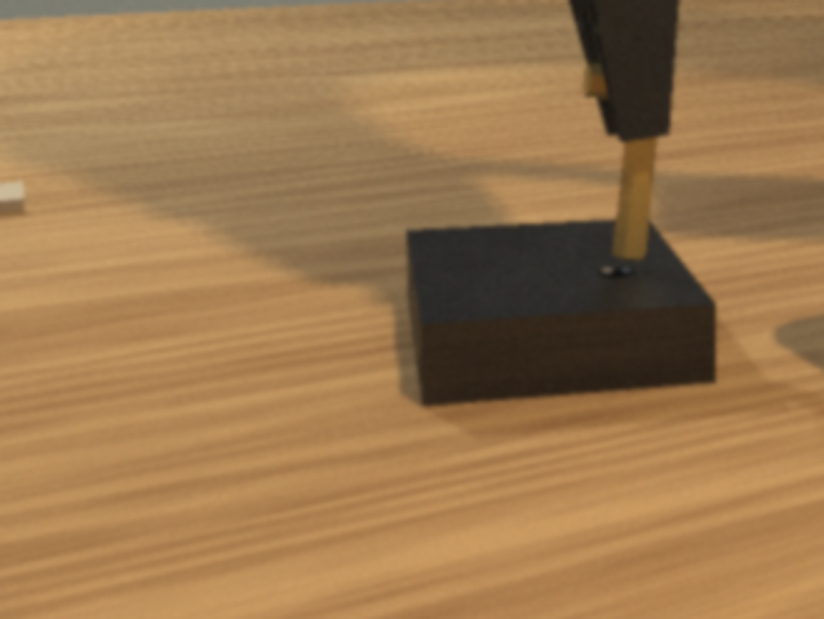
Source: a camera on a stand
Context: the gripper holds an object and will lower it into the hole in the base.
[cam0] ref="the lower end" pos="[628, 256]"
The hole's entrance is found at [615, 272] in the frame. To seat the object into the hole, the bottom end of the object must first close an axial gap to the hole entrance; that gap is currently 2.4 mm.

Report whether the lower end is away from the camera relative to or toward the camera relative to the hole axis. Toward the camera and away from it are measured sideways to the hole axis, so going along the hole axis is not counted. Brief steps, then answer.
Lower end at [628, 256], hole at [615, 272]
Gap along the axis ≈ 2.4 mm
Pushed straight in, it lands at [628, 268]
Its miss has a component of 4.3 px away from the camera
Scale that way ≈ 1.36 px/mm
Offset = 4.3 / 1.36 = 3.2 mm
Final answer: away
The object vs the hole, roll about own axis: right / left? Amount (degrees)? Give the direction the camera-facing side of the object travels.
Unclear from this view: somewhere between 17° left and 18° right. I'd look again from closer, or from another side.
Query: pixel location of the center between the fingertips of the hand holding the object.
[637, 134]
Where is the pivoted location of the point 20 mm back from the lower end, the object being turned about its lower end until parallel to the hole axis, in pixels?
[628, 157]
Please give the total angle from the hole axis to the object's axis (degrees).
6°
